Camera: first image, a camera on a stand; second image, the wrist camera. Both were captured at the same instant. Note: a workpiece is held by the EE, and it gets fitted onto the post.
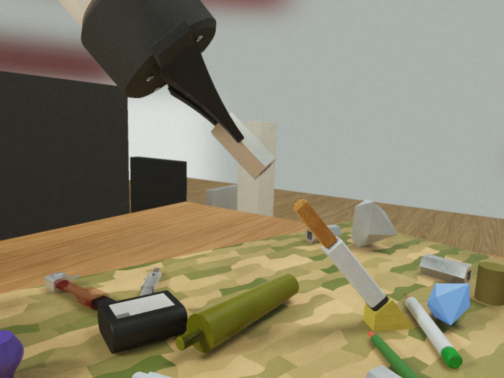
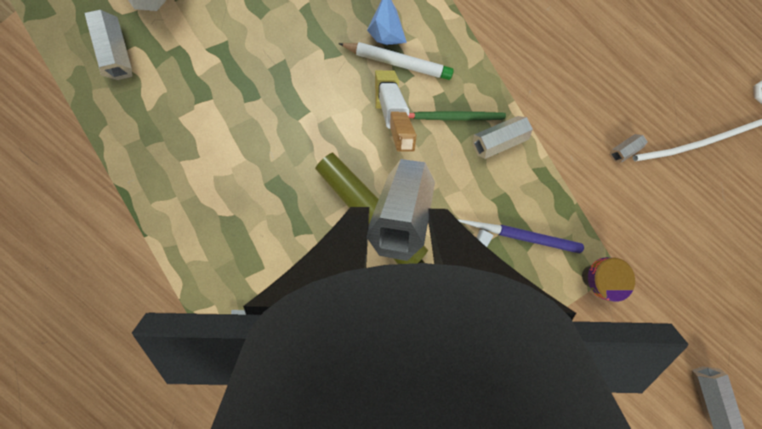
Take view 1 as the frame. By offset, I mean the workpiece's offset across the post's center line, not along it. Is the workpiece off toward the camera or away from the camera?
away from the camera
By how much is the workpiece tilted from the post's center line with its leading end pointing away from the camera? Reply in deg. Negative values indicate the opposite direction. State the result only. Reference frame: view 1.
-17
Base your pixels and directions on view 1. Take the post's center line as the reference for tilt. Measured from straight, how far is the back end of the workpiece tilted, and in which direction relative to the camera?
17°, away from the camera
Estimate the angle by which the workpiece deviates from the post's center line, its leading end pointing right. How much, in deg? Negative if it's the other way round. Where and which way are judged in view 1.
5
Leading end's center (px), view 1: [265, 169]
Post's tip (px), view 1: [297, 202]
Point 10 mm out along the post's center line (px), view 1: [288, 190]
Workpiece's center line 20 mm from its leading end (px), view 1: [243, 146]
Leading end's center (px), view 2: [411, 178]
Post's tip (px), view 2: [407, 144]
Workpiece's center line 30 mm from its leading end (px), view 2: [399, 221]
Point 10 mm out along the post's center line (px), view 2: [410, 153]
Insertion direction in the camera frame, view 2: [-0.09, -0.59, 0.81]
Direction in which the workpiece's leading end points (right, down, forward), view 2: [0.22, -0.61, 0.76]
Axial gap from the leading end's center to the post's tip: 29.6 mm
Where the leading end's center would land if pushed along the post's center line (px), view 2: [402, 149]
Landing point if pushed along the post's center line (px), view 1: [293, 204]
